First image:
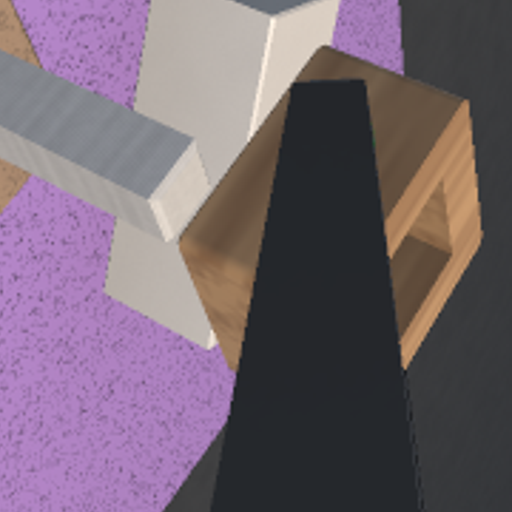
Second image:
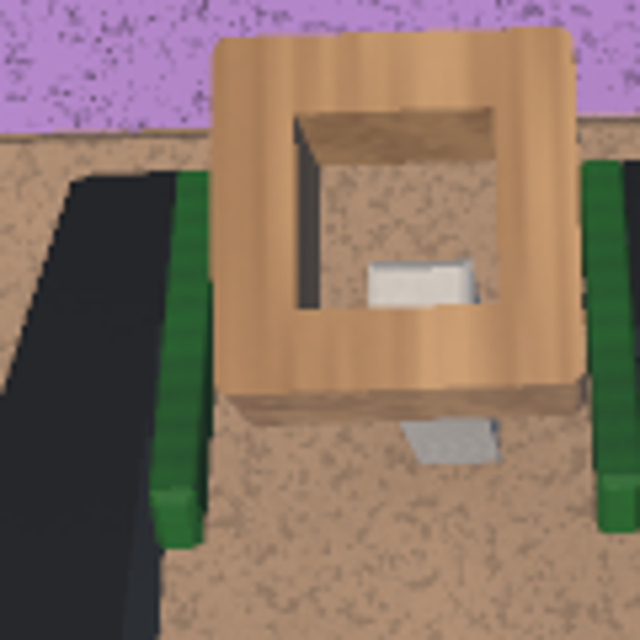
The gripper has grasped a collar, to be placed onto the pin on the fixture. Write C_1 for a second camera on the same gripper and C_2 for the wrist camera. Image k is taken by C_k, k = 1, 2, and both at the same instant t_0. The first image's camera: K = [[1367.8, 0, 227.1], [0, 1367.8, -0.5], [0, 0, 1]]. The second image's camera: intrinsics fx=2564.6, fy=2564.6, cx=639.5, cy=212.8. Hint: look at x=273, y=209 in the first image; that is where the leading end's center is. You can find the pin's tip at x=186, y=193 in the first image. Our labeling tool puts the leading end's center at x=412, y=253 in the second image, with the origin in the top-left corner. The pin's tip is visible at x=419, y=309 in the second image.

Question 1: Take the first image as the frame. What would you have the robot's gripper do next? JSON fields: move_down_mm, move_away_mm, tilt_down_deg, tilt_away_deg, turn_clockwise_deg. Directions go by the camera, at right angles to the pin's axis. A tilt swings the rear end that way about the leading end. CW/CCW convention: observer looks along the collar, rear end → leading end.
{"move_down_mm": 1.9, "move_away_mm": -0.9, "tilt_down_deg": 0, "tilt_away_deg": 0, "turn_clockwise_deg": 0}
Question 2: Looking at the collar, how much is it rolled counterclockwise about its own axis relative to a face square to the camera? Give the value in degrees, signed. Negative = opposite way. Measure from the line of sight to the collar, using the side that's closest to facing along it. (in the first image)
-24
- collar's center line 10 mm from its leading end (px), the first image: x=385, y=261
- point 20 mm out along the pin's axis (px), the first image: x=407, y=300
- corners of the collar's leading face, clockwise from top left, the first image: x=322, y=38, x=354, y=183, x=227, y=371, x=173, y=241
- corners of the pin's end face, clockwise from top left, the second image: x=376, y=269, x=461, y=267, x=463, y=350, x=377, y=353
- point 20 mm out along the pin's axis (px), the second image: x=396, y=242
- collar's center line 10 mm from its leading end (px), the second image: x=398, y=216
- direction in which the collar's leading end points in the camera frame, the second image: [-0.01, 0.22, 0.98]
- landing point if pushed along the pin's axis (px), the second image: x=419, y=276
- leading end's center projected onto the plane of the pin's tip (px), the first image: x=200, y=174
